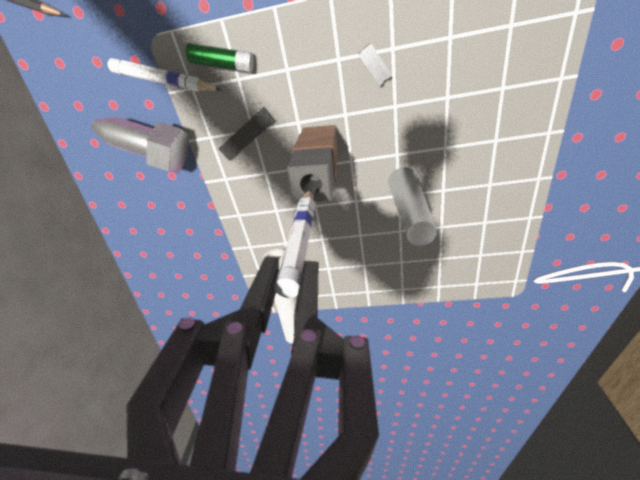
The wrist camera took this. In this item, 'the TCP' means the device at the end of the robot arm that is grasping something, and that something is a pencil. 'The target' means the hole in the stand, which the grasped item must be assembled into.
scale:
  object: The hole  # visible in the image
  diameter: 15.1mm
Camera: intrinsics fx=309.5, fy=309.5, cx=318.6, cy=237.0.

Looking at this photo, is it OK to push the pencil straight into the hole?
Yes. It's lined up and straight, so push it straight in.
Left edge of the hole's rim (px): (299, 181)
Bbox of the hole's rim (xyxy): [299, 173, 322, 194]
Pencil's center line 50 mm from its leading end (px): (300, 232)
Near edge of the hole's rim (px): (313, 174)
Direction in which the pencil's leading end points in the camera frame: [0.08, -0.56, 0.83]
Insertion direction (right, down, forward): [0.08, -0.56, 0.83]
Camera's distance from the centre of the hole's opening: 20.9 cm
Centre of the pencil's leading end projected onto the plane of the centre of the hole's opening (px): (310, 185)
